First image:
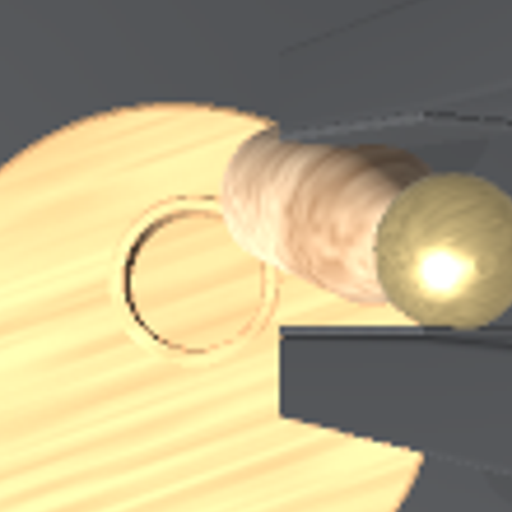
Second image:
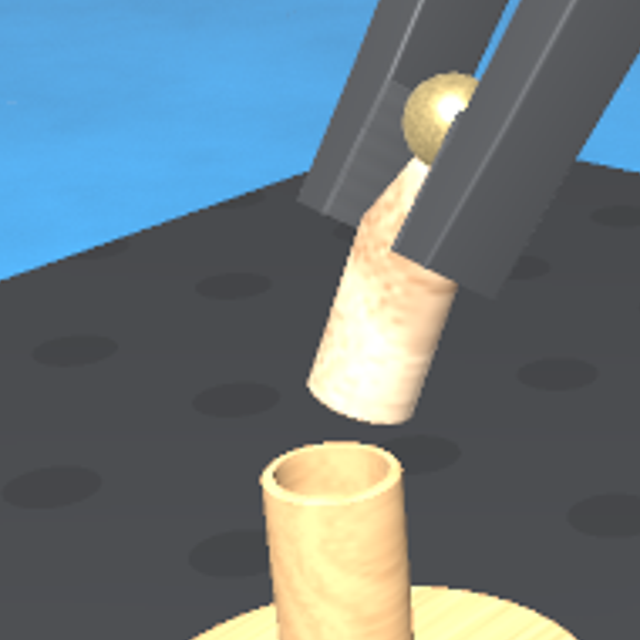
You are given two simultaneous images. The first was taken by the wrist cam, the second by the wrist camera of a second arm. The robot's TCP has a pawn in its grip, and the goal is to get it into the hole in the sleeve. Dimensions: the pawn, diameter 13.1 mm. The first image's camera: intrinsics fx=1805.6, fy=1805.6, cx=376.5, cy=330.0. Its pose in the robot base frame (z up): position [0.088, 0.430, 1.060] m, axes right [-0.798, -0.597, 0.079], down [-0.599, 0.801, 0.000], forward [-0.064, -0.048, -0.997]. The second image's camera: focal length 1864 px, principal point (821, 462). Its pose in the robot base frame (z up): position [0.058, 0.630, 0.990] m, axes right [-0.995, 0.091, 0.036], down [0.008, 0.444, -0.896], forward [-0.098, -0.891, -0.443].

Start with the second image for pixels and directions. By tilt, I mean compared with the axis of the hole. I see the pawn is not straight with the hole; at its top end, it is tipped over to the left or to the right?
It is tipped to the right.
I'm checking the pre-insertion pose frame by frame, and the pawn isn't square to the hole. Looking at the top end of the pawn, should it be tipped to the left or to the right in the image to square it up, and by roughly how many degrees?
To the left, about 21°
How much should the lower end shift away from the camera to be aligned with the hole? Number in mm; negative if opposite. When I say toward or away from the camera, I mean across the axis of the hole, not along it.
-10.9
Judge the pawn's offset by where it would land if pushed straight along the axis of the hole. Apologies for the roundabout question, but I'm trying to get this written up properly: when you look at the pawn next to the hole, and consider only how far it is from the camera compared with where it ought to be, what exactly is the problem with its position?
It's too far from the camera
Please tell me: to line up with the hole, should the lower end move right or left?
Left
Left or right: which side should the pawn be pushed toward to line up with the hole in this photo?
left
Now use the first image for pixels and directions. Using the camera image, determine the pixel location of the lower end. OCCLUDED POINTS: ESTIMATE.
(286, 193)
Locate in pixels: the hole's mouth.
(195, 279)
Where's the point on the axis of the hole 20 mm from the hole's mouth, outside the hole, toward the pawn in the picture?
(189, 273)
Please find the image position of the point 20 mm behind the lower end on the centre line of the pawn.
(366, 222)
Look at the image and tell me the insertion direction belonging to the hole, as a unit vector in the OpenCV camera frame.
[-0.08, 0.00, 1.00]
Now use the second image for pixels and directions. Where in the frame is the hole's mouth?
(331, 470)
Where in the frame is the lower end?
(359, 400)
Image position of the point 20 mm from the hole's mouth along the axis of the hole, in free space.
(317, 314)
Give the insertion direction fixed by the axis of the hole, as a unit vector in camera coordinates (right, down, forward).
[-0.04, 0.90, 0.44]
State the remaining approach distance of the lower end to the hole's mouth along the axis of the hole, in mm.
4.0 mm
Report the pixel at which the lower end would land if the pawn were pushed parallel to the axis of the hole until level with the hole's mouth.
(362, 429)
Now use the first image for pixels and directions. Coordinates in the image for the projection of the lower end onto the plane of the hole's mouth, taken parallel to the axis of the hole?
(285, 196)
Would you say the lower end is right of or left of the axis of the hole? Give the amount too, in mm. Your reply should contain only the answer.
8.5 mm right
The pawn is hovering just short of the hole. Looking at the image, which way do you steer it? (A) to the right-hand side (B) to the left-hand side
B
